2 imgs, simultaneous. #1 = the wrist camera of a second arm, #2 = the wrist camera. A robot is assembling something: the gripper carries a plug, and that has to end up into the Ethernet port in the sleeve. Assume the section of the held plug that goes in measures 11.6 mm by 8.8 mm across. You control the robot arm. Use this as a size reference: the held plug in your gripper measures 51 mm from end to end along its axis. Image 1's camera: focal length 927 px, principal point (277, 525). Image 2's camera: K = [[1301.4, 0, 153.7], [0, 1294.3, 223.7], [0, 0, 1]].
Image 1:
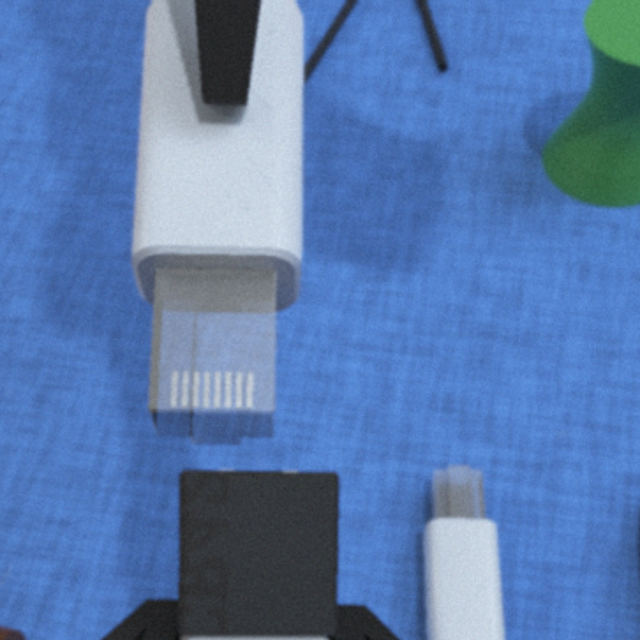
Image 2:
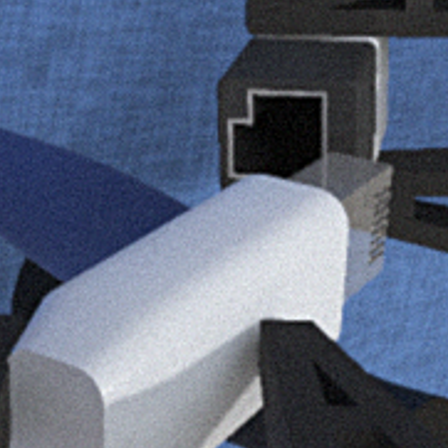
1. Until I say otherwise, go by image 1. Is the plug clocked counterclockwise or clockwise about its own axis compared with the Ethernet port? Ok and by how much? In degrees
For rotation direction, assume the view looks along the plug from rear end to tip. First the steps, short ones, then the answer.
Across its tip, its midline runs from (152, 424) to (274, 426)
Matched to the Ethernet port, that would run from (151, 423) to (274, 428)
So it's rolled about 4° clockwise
So: Clockwise, 4°
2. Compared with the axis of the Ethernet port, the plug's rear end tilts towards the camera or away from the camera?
Away
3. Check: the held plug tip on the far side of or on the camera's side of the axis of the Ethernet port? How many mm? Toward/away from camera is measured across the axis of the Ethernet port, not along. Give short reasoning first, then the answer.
Image 1: tip at (213, 425), Ethernet port at (256, 471)
Image 2: tip at (358, 210), Ethernet port at (287, 151)
Let g be the gap along the axis, d the offset away from image 1's camera, and s the offset to the right in image 1
s ≈ -4.4 mm
In image 1 it looks 4.3 mm out along the axis: 1.0 g - 0.01 d = 4.3
In image 2 it looks 9.2 mm across the axis (right is positive): -0.91 d - 0.4 s = 9.2
Solving: g = 4.2 mm, d = -8.2 mm
So: Camera's side, 8.2 mm
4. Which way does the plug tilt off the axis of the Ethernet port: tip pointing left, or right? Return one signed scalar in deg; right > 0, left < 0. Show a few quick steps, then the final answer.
Tip at (213, 425)
30 mm back along its center line: (222, 156)
If it were straight, that would be at (216, 103)
The difference has a component of 4.2 px right
At about 10.15 px/mm, that's 4.2 / 10.15 = 0.4 mm
Its rear end leans asin(0.4 / 30) = 1° that way, so its tip points left
So: -1
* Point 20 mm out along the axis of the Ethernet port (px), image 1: (259, 277)
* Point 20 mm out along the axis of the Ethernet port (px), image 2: (250, 223)
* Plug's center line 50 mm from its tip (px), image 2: (60, 427)
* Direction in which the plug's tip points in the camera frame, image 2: [0.55, -0.33, 0.77]
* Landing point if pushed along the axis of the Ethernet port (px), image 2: (363, 195)
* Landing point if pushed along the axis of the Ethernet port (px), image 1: (212, 470)
